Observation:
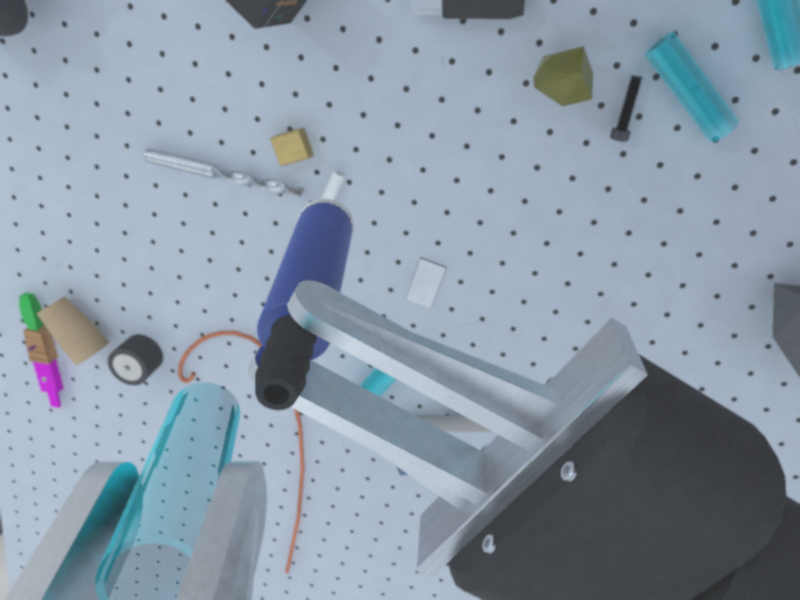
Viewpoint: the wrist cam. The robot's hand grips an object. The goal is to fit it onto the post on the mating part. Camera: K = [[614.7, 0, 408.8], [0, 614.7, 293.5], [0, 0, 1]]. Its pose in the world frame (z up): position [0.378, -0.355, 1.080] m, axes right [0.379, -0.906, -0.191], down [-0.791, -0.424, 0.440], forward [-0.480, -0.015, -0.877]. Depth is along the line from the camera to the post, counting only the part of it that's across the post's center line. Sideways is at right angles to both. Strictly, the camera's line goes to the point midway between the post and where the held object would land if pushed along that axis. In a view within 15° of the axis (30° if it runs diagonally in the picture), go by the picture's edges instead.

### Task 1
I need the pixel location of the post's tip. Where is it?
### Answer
(276, 394)

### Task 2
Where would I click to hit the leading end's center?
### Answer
(205, 413)

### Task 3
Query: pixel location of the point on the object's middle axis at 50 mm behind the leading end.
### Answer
(157, 568)

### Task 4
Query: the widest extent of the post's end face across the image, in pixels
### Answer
42 px

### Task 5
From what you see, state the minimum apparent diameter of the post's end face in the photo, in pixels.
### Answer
31 px

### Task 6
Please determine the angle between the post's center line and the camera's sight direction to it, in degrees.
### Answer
42°

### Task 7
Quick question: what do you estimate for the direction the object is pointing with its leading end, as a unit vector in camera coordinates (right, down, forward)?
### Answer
[-0.17, -0.27, 0.95]

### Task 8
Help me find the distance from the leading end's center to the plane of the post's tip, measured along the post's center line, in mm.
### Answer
6.5 mm

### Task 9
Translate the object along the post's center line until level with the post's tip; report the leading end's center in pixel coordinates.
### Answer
(213, 393)

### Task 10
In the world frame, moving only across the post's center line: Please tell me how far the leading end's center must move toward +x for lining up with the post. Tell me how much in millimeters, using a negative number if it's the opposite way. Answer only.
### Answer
5.3

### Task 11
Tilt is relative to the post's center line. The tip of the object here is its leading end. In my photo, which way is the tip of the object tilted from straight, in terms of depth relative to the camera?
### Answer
Away from the camera

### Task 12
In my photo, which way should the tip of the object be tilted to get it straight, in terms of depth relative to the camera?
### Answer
Toward the camera

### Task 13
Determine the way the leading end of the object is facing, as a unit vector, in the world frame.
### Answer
[-0.31, 0.26, -0.92]

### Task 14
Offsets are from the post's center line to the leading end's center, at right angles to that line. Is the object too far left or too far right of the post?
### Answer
left

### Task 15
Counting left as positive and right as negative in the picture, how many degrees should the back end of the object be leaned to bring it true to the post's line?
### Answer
4°

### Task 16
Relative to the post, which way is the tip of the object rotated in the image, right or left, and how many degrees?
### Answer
Left, 4 degrees

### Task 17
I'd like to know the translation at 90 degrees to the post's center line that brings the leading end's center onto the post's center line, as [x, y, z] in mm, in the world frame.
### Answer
[5.3, -13.1, -2.7]
